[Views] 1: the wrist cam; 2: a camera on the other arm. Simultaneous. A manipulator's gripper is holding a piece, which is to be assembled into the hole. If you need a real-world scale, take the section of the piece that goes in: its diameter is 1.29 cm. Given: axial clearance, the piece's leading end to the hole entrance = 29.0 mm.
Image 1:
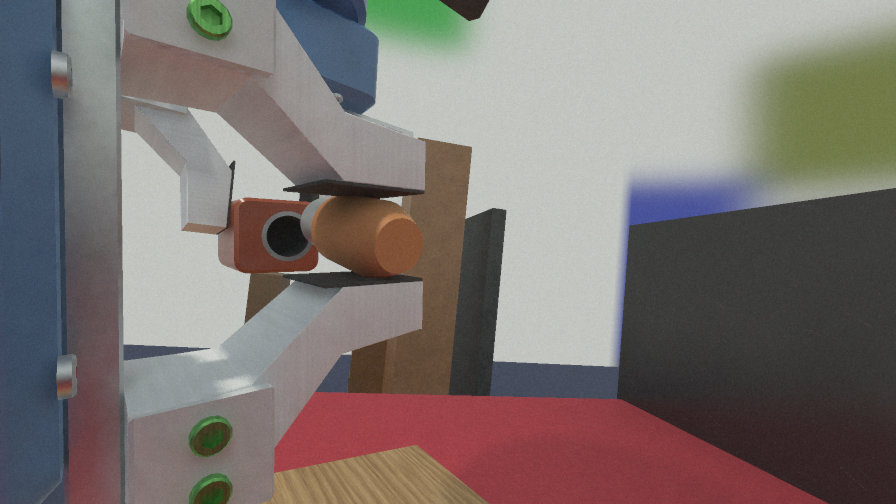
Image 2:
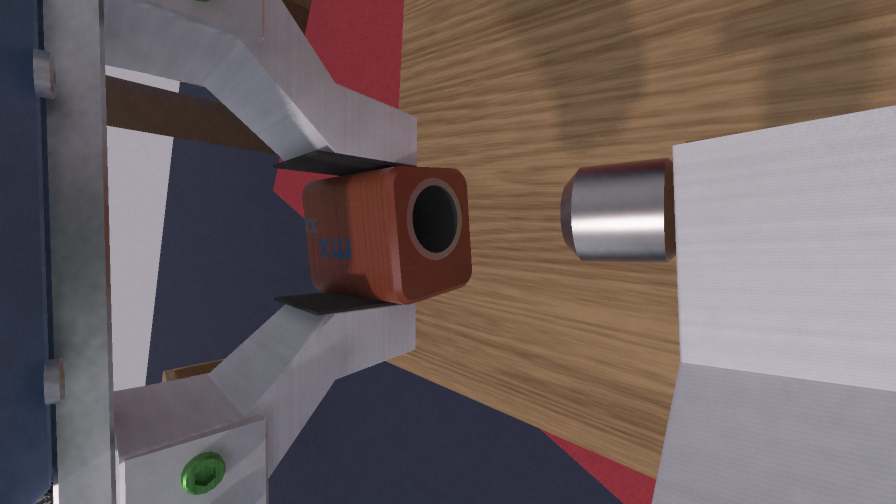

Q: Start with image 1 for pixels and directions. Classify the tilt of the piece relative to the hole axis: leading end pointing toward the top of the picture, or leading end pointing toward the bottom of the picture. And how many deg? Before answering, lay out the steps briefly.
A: Leading end at x=322, y=221
30 mm back along its center line: x=378, y=239
If it were straight, that would be at x=378, y=219
The difference has a component of 19.7 px toward the bottom of the picture
At about 4.9 px/mm, that's 19.7 / 4.9 = 4.0 mm
Its tail end leans asin(4.0 / 30) = 8° that way, so its leading end points toward the top of the picture
=> Up, 8°
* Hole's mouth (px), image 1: x=288, y=236
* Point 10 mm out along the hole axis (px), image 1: x=298, y=236
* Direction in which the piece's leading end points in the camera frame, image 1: [-0.62, -0.18, 0.76]
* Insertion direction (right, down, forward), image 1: [-0.63, -0.04, 0.78]
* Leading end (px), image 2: x=569, y=215
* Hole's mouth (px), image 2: x=436, y=219
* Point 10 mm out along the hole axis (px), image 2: x=477, y=217
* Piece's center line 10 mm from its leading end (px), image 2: x=649, y=211
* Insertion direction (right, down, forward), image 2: [-0.76, -0.02, 0.65]
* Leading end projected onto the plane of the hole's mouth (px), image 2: x=421, y=220
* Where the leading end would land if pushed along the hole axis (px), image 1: x=288, y=223
